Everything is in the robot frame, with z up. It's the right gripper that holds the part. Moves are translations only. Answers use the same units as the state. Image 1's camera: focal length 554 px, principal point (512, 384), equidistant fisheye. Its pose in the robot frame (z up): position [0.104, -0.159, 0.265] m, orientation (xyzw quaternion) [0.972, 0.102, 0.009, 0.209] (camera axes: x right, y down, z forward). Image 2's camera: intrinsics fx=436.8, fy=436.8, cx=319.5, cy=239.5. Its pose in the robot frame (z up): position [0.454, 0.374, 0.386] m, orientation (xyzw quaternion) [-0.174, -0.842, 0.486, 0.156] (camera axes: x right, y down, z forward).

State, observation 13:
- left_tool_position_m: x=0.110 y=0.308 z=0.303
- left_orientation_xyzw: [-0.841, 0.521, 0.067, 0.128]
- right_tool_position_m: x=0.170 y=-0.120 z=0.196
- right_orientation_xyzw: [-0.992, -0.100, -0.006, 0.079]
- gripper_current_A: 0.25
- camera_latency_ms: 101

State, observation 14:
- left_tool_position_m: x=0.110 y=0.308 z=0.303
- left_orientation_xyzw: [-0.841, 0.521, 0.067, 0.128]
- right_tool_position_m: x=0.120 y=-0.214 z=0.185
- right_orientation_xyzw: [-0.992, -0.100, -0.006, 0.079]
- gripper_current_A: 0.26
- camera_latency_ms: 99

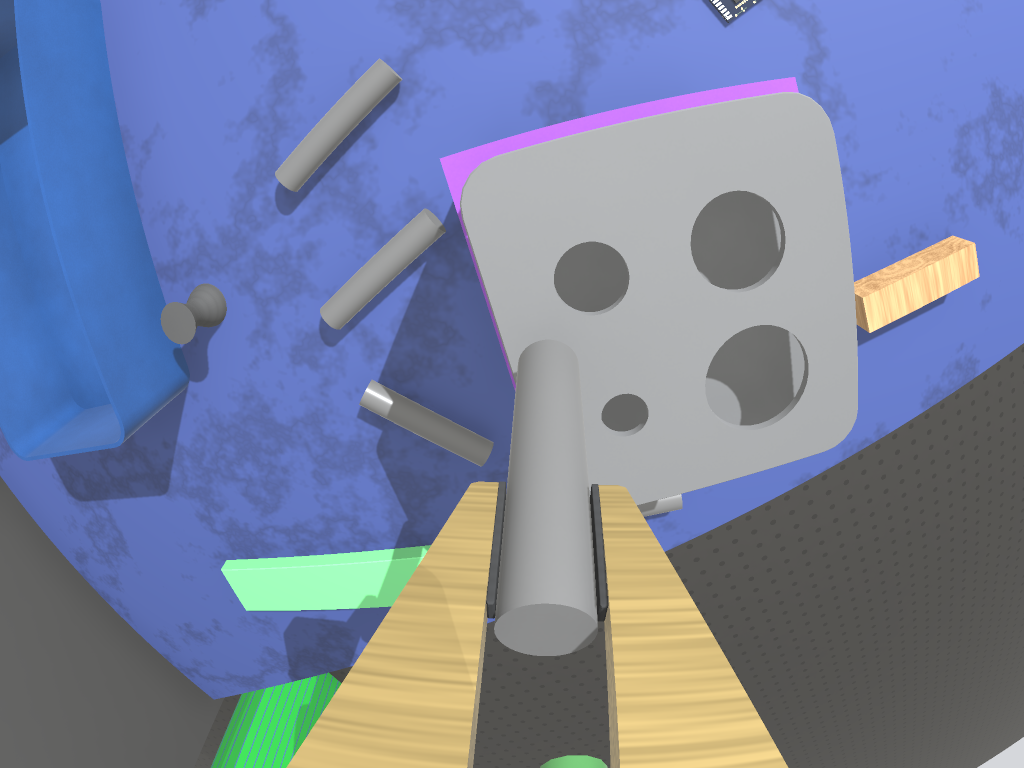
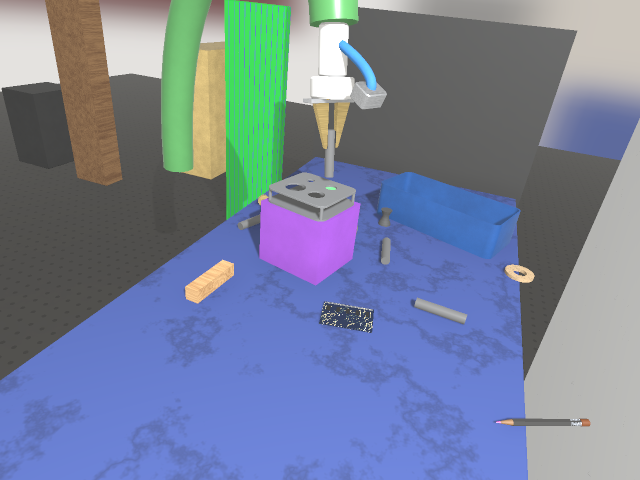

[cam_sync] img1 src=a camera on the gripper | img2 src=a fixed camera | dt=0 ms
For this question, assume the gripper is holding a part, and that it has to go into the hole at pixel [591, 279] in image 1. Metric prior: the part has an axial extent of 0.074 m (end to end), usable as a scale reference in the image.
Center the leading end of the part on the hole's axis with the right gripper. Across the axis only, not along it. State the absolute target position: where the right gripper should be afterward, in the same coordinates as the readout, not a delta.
x=0.127 y=-0.192 z=0.185
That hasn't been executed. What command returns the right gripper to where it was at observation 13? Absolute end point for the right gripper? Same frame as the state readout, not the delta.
x=0.170 y=-0.120 z=0.196
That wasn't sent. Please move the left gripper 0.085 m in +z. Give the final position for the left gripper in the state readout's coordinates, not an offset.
x=0.110 y=0.308 z=0.388
